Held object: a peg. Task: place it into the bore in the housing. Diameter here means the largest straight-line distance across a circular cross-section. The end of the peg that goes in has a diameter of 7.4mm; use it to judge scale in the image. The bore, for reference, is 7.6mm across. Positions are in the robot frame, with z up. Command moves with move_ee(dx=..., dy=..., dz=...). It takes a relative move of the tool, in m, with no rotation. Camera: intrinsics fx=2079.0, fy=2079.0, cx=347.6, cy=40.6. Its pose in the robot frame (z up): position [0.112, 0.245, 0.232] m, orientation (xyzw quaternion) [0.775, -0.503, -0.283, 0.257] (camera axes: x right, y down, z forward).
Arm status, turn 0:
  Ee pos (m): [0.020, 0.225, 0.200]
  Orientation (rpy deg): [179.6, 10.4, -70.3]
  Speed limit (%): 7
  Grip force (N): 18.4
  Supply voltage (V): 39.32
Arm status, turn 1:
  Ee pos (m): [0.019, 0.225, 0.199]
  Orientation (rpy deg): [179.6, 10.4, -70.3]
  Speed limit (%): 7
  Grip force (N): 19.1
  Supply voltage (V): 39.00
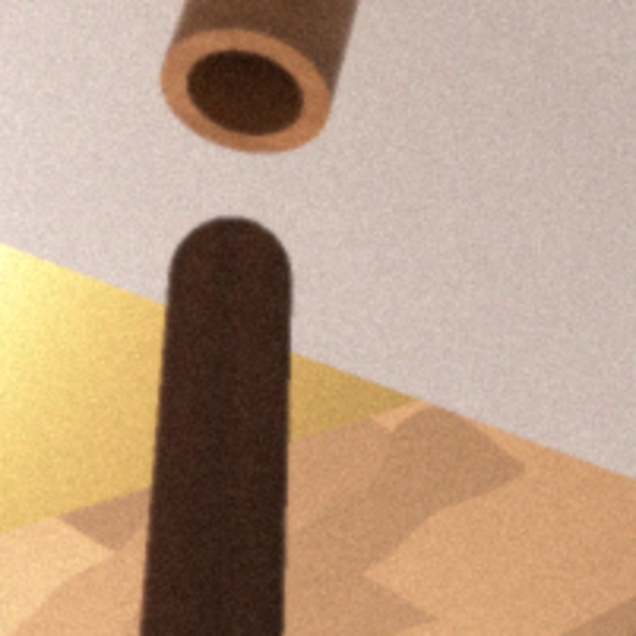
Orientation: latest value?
[179.6, 10.4, -70.3]
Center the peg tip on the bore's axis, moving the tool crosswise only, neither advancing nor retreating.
move_ee(dx=0.002, dy=0.002, dz=0.000)
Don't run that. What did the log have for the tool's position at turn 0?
[0.020, 0.225, 0.200]
